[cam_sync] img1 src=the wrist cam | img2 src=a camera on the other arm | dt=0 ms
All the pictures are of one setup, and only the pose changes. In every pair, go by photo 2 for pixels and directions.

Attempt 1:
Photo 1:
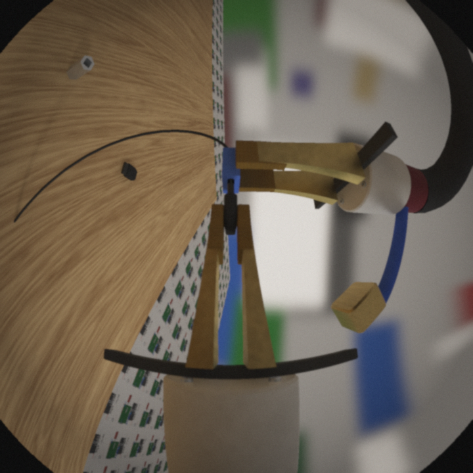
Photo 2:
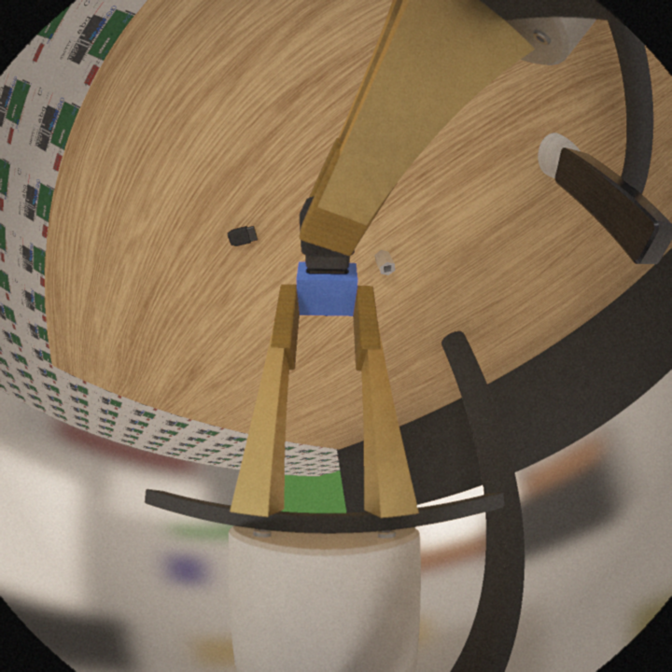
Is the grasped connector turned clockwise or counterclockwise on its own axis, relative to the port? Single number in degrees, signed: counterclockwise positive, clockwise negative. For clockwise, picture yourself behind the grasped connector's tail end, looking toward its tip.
0
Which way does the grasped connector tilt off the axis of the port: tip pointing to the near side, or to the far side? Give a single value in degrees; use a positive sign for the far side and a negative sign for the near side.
0
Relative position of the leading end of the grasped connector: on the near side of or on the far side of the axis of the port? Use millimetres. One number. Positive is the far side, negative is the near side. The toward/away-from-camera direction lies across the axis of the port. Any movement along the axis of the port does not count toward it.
0
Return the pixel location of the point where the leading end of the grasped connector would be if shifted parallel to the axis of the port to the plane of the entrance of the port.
(327, 270)

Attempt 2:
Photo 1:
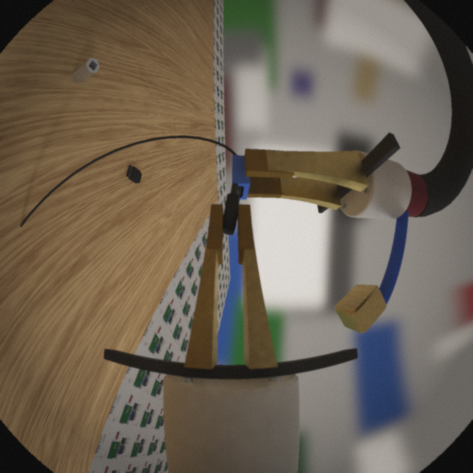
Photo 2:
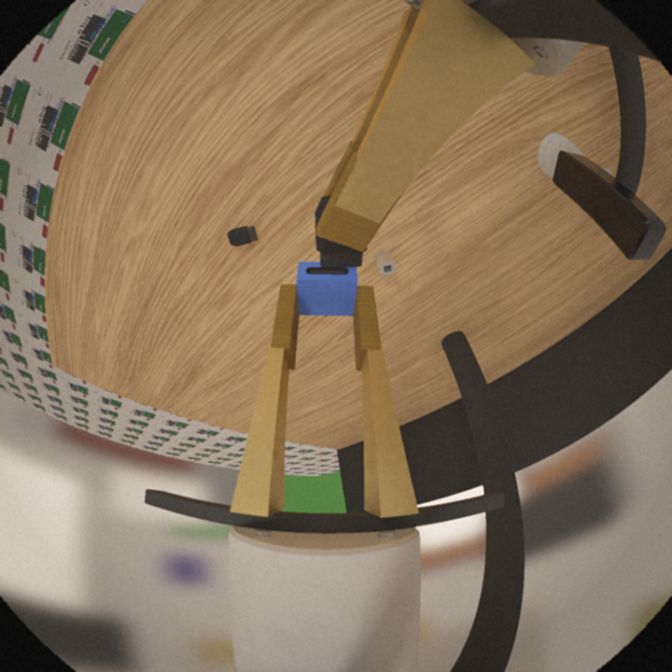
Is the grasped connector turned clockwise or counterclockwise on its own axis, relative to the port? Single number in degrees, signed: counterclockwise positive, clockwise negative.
1
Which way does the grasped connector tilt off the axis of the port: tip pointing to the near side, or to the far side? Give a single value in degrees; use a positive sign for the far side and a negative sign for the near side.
-8
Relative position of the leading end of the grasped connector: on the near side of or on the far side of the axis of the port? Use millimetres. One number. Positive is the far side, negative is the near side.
4
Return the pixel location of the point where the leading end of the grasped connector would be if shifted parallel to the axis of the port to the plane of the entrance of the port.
(341, 265)

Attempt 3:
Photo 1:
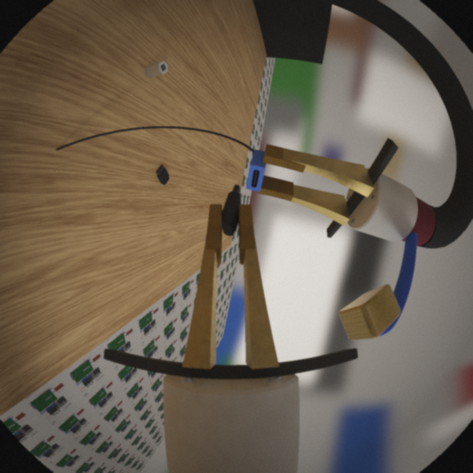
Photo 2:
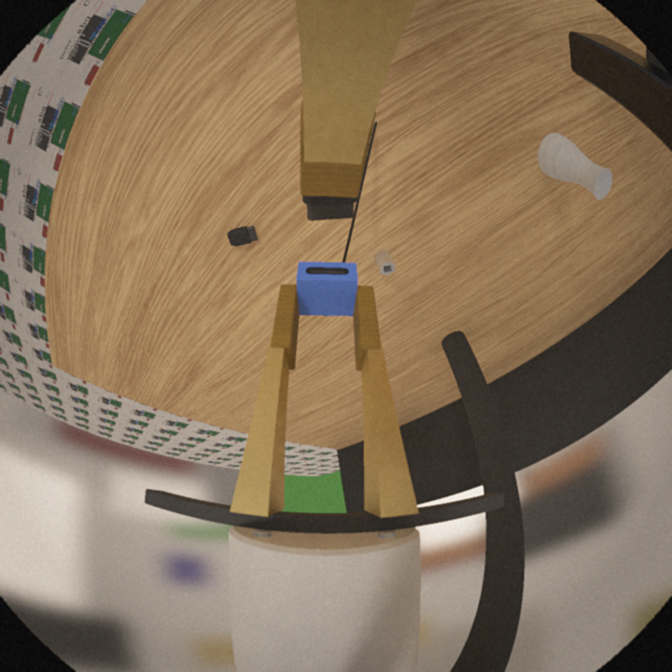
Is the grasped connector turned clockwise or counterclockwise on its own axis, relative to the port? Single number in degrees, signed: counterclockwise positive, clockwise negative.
9
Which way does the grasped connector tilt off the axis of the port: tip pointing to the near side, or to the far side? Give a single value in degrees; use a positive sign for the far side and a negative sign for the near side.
1
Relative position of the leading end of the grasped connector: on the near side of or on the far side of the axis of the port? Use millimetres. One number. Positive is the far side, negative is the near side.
9
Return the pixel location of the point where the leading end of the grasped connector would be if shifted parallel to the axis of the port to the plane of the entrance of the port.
(329, 257)

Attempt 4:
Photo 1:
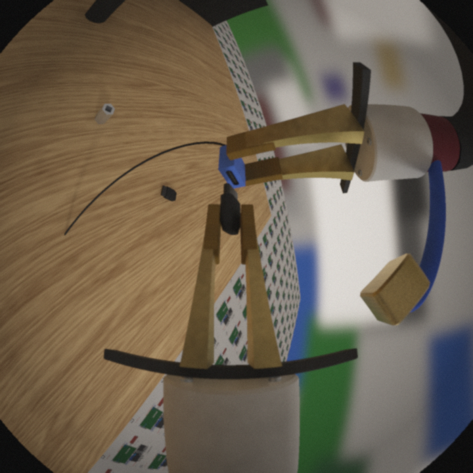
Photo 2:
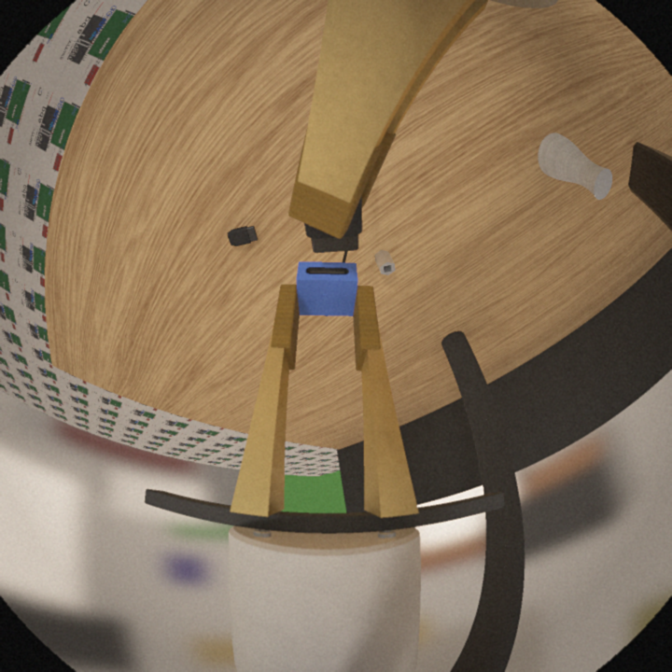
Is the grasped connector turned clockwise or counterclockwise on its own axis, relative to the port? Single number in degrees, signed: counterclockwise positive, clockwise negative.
0
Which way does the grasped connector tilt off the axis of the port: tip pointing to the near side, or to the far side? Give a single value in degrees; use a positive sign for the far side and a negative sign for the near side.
-2
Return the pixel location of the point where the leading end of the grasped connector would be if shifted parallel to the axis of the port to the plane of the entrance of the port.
(334, 271)

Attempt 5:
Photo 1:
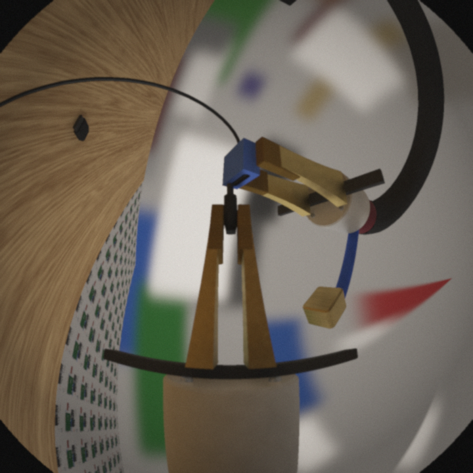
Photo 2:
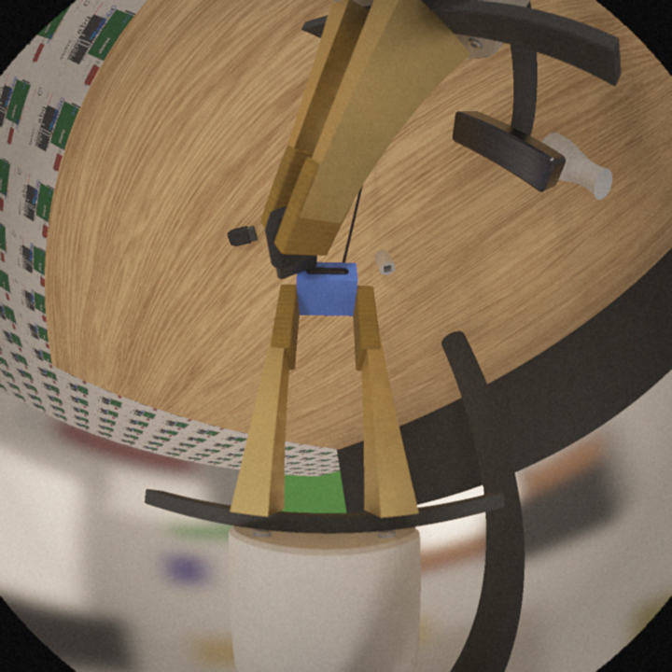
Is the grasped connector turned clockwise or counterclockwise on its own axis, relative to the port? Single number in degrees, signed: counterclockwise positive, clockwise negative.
30
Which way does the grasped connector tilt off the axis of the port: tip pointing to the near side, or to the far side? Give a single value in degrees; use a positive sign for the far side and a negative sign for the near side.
3
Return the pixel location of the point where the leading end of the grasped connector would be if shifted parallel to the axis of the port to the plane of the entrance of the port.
(297, 270)
